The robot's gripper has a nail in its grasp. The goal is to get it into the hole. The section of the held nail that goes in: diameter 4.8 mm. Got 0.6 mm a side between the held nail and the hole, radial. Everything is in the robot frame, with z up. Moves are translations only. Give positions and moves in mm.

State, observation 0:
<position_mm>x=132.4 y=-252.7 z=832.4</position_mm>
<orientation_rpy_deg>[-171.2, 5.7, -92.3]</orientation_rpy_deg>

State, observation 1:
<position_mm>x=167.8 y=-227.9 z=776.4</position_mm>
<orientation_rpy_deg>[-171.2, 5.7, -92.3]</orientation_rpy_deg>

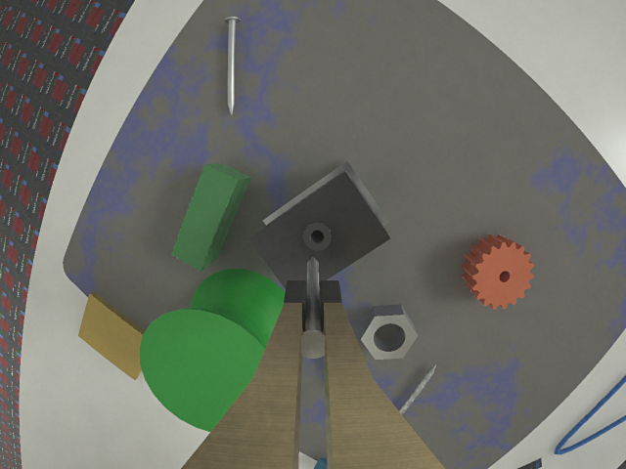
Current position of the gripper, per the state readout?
x=167.8 y=-227.9 z=776.4
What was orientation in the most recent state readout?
[-171.2, 5.7, -92.3]
